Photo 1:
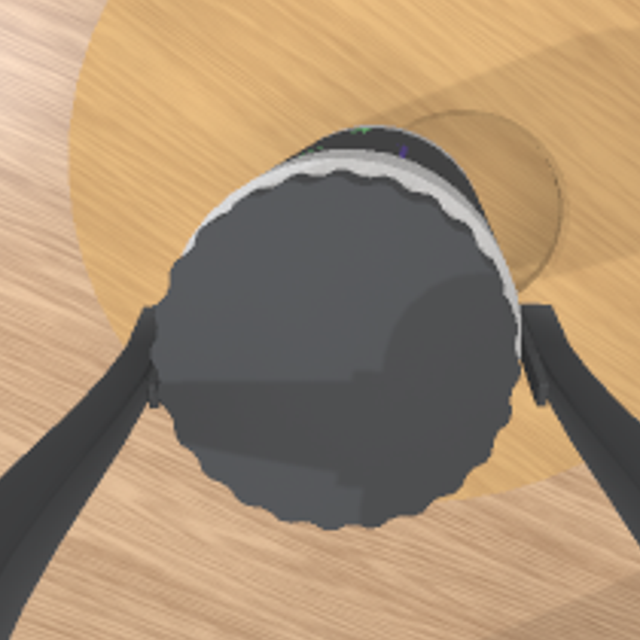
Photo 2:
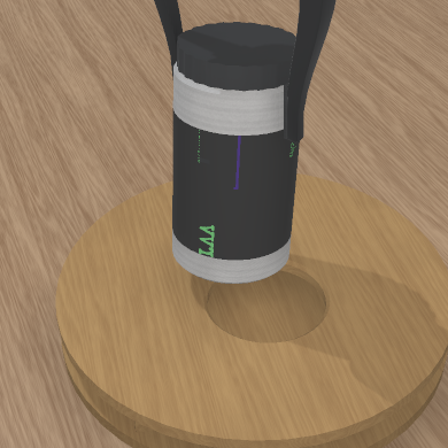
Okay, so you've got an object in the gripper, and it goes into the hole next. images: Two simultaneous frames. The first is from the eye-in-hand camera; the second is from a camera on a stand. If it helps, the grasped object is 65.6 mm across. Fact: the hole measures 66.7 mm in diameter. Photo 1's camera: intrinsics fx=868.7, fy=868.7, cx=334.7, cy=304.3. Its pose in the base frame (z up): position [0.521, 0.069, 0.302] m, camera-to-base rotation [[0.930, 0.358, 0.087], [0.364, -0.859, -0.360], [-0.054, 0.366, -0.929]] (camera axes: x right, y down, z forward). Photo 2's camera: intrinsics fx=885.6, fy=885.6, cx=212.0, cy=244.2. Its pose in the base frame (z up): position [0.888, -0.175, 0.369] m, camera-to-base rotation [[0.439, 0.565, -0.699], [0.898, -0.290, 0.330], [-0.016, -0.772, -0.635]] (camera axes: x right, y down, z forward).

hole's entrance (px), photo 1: [458, 220]
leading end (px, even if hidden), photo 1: [373, 234]
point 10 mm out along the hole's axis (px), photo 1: [460, 229]
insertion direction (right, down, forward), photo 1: [0.05, -0.37, 0.93]
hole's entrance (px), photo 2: [266, 297]
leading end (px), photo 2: [230, 252]
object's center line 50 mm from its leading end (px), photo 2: [234, 173]
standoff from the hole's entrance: 0.0178 m
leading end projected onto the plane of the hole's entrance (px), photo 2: [230, 276]
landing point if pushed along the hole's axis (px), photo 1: [374, 218]
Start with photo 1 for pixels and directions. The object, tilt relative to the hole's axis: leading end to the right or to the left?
right
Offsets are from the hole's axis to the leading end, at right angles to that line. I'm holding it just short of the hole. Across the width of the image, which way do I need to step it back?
To the right.
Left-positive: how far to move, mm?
-26.5 mm
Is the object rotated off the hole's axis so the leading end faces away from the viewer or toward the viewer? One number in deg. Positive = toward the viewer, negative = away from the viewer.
-7
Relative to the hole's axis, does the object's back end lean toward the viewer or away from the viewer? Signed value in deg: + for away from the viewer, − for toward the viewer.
-7
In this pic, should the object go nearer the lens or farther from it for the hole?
Farther
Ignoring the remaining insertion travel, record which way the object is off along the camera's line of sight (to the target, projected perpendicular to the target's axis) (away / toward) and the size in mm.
Toward, 4.3 mm
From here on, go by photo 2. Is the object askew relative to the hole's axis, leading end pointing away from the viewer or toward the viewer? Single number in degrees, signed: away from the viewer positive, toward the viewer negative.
-7
